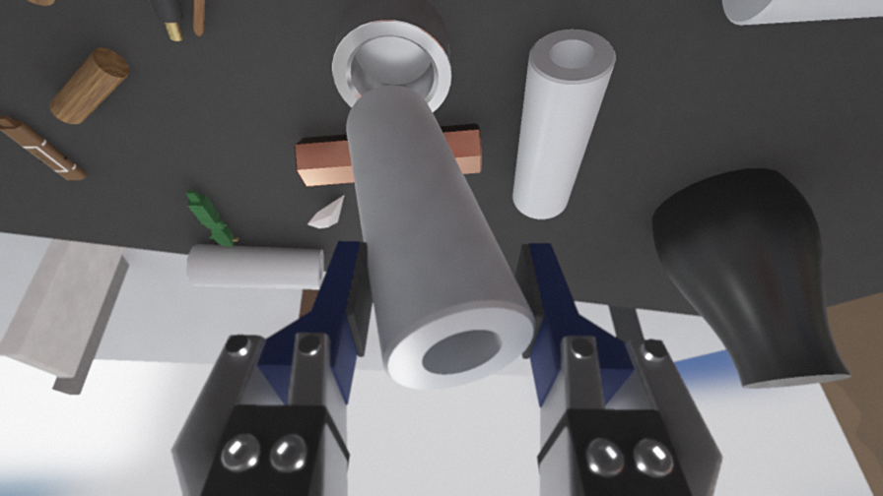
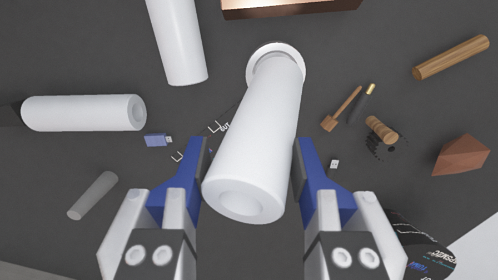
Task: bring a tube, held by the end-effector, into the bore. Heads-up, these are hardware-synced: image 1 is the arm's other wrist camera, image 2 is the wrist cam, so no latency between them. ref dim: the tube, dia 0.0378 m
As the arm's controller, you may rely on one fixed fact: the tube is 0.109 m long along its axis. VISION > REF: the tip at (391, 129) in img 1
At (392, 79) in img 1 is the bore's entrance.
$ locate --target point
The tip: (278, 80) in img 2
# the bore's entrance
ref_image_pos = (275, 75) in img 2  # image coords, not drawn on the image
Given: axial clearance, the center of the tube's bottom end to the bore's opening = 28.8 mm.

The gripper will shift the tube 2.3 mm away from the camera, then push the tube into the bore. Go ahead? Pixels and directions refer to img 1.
No. That move goes the wrong way. Swing the tube's tail end 10 degrees left and 17 degrees away from the camera, pivoting on its tip. Move the tube 2.3 mm toward the camera. Then slide it straight in.

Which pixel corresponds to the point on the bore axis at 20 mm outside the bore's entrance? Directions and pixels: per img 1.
(391, 110)

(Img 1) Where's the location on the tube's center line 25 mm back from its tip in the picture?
(401, 161)

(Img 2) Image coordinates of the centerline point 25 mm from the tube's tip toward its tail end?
(273, 98)

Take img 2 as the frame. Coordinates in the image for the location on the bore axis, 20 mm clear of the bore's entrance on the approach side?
(276, 80)

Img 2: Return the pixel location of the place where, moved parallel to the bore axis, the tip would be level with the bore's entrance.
(275, 72)

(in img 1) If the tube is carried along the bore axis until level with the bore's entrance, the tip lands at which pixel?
(392, 84)
